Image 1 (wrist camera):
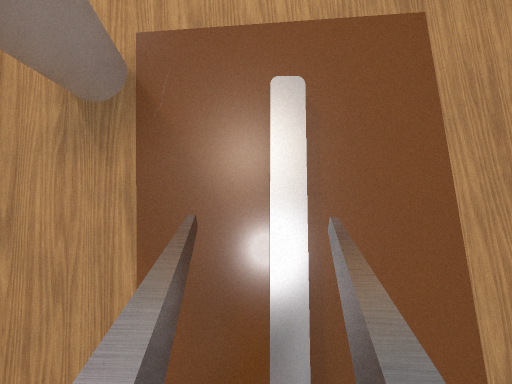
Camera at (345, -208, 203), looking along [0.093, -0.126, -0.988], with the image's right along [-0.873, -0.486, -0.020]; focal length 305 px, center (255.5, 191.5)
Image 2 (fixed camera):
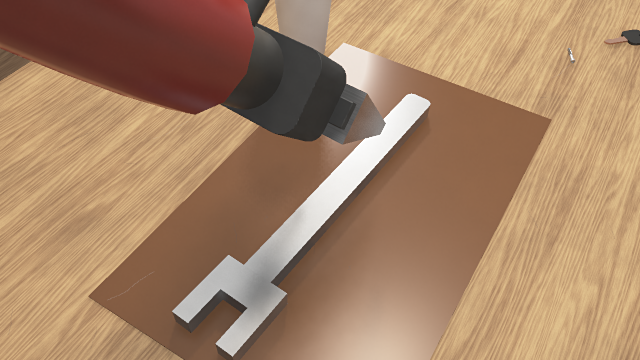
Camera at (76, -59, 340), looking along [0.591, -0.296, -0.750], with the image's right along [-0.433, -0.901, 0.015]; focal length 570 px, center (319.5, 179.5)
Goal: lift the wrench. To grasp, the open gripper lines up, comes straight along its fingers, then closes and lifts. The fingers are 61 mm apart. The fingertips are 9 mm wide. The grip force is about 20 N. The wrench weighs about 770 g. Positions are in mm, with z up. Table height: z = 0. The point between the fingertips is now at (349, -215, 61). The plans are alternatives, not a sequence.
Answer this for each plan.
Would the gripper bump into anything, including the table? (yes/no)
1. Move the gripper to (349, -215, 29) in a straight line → no
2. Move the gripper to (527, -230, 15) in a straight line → yes
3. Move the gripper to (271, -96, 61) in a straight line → no
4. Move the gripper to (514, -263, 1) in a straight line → yes
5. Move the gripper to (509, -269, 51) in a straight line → yes
